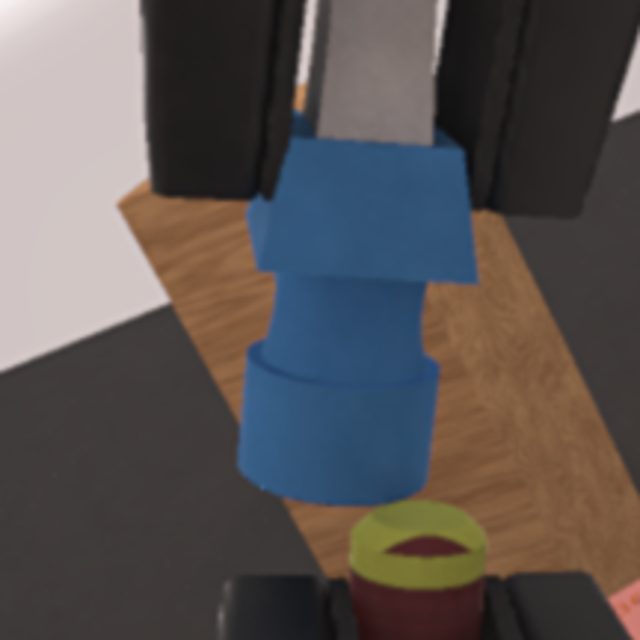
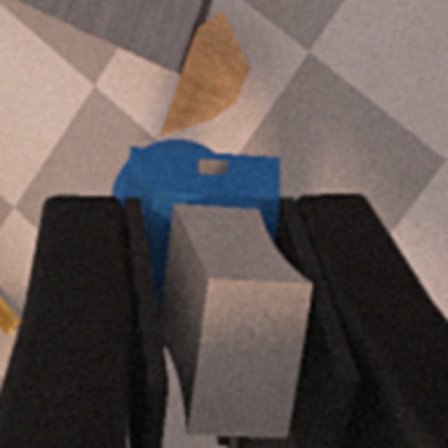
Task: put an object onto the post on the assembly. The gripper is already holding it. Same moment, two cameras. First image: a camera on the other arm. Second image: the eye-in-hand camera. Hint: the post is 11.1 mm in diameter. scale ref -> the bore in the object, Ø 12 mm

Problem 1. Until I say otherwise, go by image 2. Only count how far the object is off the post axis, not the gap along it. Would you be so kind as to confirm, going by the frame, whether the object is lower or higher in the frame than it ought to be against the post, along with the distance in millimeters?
Higher, 10.1 mm
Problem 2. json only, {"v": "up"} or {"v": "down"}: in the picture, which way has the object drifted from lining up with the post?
{"v": "up"}
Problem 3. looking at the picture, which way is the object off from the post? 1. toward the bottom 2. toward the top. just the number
2
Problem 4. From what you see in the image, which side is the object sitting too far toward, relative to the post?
The left
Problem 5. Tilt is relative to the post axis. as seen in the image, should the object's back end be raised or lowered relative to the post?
it should be raised.
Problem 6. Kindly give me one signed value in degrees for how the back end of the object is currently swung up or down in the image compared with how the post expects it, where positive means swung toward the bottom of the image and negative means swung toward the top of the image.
+4°
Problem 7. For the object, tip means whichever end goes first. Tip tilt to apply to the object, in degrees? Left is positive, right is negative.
-3°
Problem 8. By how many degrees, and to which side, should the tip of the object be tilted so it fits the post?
3° to the right
